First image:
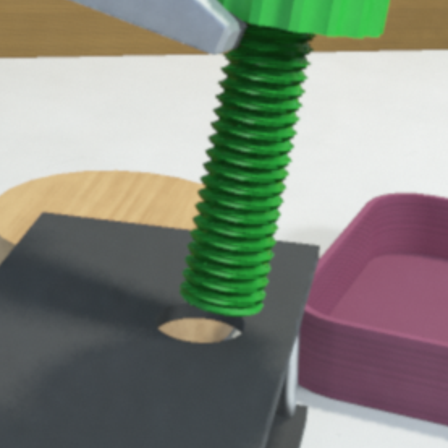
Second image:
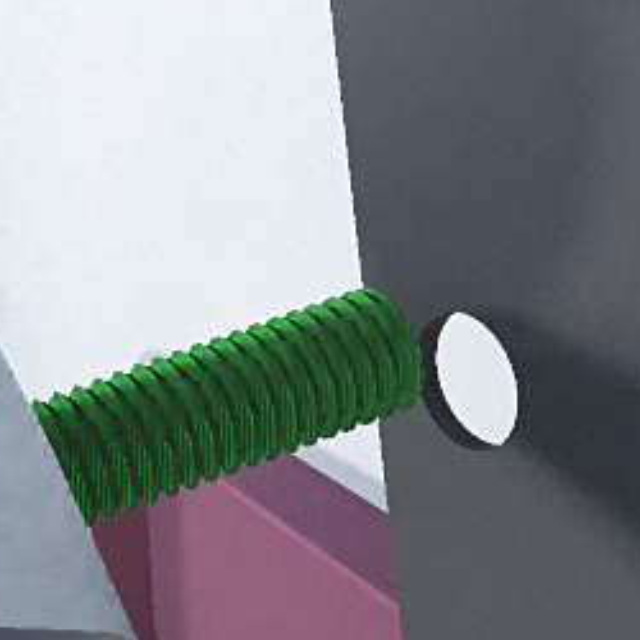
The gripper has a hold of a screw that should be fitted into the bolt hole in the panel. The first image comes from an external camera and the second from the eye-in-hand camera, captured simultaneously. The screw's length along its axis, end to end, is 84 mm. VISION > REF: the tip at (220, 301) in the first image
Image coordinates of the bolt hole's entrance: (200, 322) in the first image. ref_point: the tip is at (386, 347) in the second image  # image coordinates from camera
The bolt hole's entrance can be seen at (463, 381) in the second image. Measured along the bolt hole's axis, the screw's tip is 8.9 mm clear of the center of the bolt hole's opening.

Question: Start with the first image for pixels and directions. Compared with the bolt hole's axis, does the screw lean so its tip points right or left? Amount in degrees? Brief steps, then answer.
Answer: Tip at (220, 301)
50 mm back along its center line: (261, 89)
If it were straight, that would be at (232, 91)
The difference has a component of 28.8 px right
At about 4.51 px/mm, that's 28.8 / 4.51 = 6.4 mm
Its tail end leans asin(6.4 / 50) = 7° that way, so its tip points left
=> Left, 7 degrees
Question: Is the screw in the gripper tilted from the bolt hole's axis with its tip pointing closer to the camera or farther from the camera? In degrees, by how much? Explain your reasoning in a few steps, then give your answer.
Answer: If it were straight, the screw would be seen about 66° from end-on
It's seen about 72° from end-on
Its tail end leans 72 - 66 = 6° farther from the camera, so its tip points closer to the camera
=> Closer, 6 degrees
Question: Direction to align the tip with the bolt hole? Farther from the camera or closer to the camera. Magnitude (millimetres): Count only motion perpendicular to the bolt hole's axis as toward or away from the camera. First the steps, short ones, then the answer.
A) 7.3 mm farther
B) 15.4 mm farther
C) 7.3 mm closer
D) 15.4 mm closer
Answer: The first image: tip at (220, 301), bolt hole at (200, 322)
The second image: tip at (386, 347), bolt hole at (463, 381)
Let g be the gap along the axis, d the offset away from the first image's camera, and s the offset to the right in the first image
s ≈ 4.4 mm
In the first image it looks 4.9 mm out along the axis: 0.91 g + 0.42 d = 4.9
In the second image it looks -8.0 mm across the axis (down is positive): 0.99 d - 0.17 s = -8.0
Solving: g = 8.8 mm, d = -7.3 mm
=> A
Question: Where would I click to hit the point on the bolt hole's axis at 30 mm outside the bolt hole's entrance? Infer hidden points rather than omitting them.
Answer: (206, 201)
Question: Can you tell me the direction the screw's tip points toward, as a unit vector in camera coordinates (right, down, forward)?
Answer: [-0.18, 0.97, 0.15]
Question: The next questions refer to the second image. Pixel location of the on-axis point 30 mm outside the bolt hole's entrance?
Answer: (294, 428)
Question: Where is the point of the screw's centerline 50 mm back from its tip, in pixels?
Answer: (81, 456)
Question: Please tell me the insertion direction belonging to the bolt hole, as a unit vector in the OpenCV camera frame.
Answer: [0.92, -0.21, 0.33]
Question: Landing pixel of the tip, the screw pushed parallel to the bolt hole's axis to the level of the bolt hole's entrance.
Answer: (433, 334)
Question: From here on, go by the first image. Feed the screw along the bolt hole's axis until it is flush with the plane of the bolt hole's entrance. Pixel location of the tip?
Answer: (218, 337)
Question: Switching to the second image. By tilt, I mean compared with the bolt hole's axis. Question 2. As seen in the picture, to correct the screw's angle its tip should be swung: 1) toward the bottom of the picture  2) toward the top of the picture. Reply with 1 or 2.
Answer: 1
